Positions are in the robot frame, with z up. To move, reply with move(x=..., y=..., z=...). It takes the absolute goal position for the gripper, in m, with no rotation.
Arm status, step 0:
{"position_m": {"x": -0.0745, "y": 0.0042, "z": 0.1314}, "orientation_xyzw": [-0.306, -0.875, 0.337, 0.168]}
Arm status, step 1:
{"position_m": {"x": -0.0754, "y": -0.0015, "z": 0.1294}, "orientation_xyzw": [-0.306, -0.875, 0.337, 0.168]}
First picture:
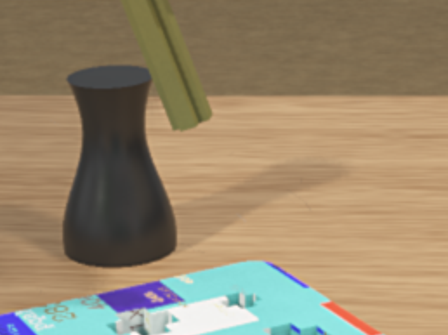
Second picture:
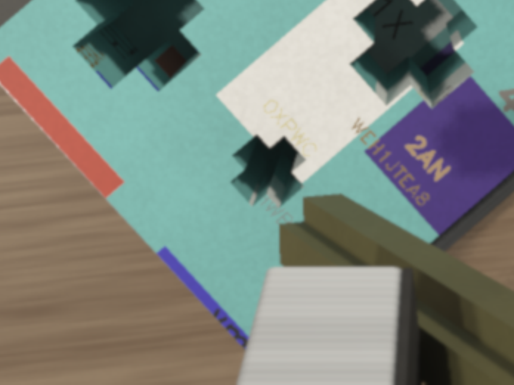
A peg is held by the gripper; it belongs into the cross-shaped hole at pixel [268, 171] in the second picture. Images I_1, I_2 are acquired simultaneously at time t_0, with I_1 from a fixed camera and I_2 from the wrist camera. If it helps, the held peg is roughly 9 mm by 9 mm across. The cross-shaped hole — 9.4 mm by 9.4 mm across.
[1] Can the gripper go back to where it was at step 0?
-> move(x=-0.0745, y=0.0042, z=0.1314)
